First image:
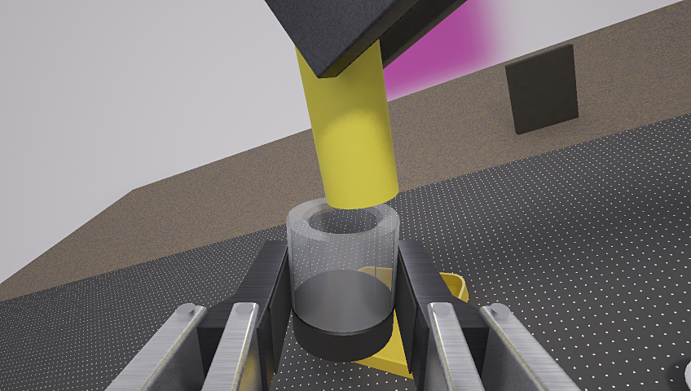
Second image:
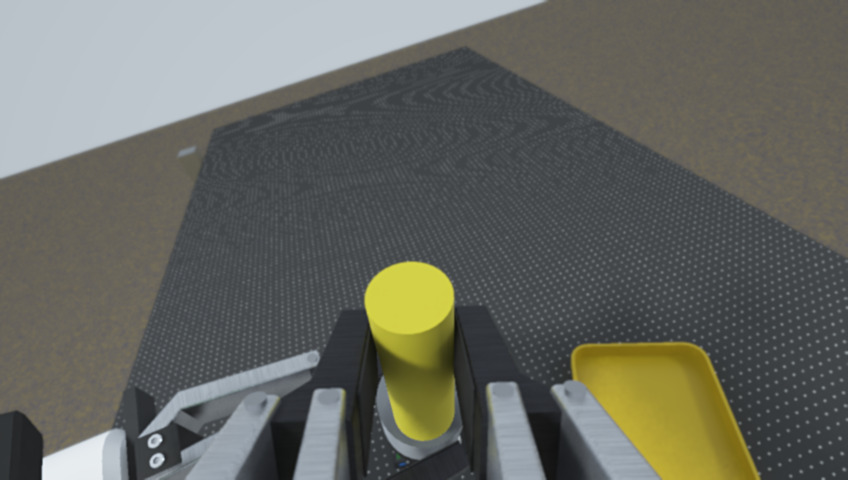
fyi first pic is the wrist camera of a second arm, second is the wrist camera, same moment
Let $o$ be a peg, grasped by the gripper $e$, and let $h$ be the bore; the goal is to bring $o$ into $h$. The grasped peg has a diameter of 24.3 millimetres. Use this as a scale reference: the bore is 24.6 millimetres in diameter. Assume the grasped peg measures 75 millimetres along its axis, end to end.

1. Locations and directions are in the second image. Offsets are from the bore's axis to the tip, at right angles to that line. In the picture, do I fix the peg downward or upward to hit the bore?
Fix it upward in the picture.

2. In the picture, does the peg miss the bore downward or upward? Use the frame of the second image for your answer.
It misses downward in the picture.

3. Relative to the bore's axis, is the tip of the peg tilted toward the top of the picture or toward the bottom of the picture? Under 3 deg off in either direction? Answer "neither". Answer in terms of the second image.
Down

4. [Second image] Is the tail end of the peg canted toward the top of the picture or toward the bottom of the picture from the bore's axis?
Up

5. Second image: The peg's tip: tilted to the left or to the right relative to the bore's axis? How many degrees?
3 deg right

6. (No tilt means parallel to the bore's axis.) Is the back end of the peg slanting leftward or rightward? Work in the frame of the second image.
It slants leftward.
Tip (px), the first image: (362, 194)
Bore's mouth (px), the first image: (342, 215)
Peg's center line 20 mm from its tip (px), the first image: (352, 135)
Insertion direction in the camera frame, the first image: [0.00, 0.94, 0.35]
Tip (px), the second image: (424, 408)
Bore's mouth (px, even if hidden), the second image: (422, 396)
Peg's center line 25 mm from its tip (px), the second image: (420, 379)
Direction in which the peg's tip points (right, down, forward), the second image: [0.06, 0.70, 0.71]
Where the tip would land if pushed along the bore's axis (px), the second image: (423, 414)
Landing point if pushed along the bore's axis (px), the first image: (361, 219)

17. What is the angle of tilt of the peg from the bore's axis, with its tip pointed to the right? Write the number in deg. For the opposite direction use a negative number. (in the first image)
10
